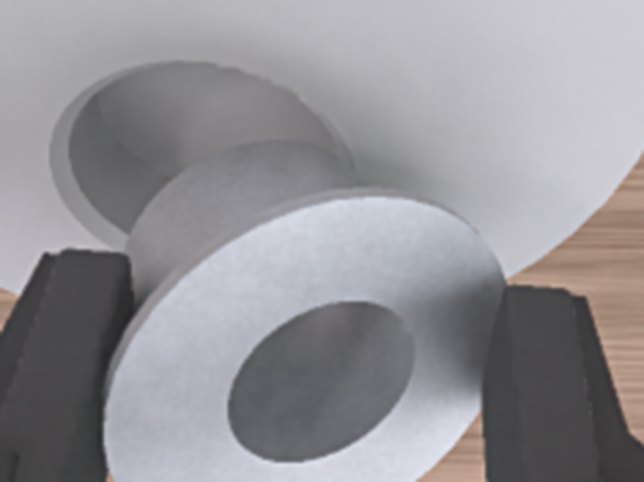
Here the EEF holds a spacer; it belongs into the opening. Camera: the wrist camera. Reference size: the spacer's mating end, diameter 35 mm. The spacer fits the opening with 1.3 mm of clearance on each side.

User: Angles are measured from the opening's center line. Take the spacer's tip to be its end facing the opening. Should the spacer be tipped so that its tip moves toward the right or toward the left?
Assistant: Its tip should move toward the right.
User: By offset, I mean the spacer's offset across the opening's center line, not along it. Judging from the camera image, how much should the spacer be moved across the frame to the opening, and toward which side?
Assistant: 8.6 mm toward the left
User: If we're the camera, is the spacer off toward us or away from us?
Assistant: away from us
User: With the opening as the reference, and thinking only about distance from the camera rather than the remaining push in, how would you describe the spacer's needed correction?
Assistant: Closer to the camera
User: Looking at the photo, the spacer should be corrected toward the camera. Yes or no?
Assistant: Yes
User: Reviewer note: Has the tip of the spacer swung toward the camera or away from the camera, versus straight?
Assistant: The tip has swung 18° away from the camera.
